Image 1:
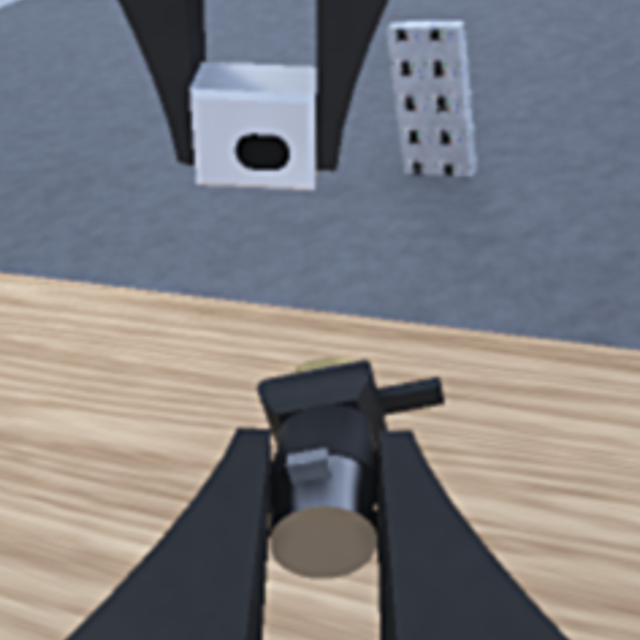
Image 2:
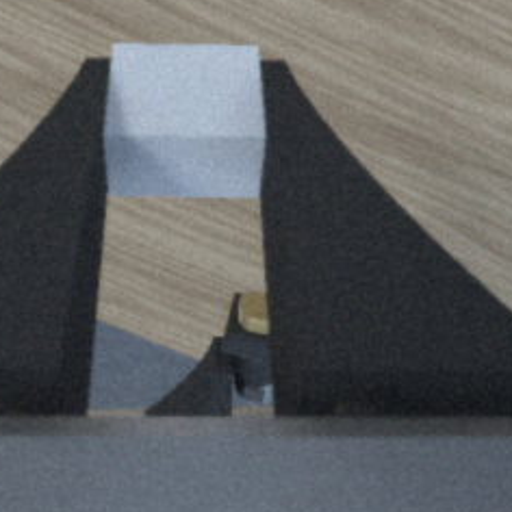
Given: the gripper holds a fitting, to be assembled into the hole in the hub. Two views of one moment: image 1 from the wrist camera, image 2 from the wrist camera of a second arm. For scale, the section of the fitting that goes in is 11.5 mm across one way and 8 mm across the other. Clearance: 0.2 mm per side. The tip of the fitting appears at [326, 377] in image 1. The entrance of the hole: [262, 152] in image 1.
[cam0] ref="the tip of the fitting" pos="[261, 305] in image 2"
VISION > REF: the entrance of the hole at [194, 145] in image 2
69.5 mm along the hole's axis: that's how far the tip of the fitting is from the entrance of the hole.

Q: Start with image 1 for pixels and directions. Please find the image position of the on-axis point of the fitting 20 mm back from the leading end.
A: [324, 454]
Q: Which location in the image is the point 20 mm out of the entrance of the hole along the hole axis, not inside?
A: [251, 195]
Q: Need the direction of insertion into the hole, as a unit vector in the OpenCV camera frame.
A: [0.03, -0.61, 0.79]
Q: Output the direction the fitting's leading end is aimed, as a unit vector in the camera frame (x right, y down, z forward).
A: [-0.02, -0.59, 0.81]
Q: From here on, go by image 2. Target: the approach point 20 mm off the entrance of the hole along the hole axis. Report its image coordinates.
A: [193, 210]
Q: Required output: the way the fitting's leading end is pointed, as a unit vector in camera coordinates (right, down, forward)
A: [-0.03, -0.75, -0.66]
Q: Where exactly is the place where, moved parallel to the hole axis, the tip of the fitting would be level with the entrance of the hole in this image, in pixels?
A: [287, 118]
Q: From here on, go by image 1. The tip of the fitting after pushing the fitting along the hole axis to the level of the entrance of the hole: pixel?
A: [345, 186]
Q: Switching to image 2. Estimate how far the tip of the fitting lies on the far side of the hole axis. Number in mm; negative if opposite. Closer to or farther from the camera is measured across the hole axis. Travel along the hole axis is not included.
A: +8.8
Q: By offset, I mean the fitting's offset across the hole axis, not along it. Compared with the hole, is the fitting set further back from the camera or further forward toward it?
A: Further back
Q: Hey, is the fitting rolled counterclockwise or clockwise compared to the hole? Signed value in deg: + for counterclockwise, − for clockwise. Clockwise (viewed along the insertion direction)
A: +14
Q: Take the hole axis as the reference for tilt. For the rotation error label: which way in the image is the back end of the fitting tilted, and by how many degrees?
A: Right, 3°
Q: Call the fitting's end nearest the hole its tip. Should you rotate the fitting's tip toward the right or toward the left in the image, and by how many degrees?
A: Toward the right, 3°
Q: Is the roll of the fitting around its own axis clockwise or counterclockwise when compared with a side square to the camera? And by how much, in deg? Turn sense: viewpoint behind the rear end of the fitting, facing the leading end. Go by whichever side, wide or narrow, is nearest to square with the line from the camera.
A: 9° counterclockwise
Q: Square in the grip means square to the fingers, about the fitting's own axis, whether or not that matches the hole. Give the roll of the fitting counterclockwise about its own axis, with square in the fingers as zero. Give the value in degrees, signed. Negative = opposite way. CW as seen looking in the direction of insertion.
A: +14
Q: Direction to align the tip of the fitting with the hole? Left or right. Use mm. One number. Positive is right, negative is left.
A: -17.0
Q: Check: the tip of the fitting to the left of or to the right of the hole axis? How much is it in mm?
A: 17.0 mm right
